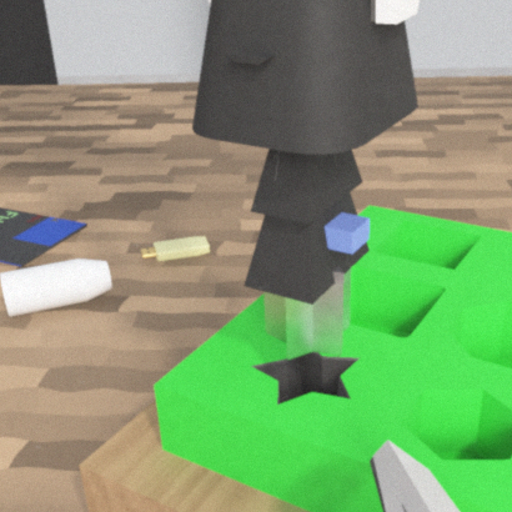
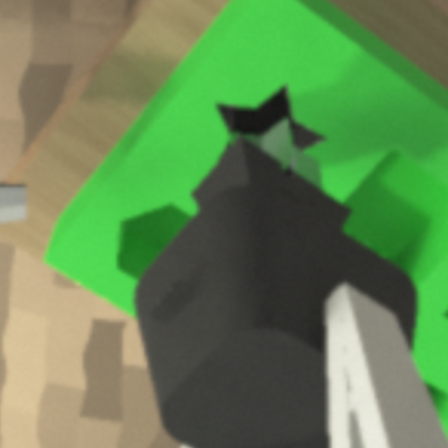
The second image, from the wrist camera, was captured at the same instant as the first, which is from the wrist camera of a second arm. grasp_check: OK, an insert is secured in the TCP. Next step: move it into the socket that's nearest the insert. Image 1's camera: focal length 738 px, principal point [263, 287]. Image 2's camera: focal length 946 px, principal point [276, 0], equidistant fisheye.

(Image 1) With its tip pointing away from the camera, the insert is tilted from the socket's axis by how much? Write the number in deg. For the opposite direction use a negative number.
0
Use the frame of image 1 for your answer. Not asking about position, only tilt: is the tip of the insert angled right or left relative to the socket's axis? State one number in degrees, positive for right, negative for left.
0
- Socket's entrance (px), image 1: [307, 372]
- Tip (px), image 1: [309, 338]
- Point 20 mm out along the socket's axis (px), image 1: [307, 307]
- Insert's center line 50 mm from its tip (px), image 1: [308, 153]
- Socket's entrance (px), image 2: [265, 137]
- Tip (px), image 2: [269, 158]
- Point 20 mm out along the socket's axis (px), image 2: [266, 176]
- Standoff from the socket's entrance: 10 mm
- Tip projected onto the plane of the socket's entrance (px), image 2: [268, 140]
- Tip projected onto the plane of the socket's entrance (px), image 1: [309, 370]
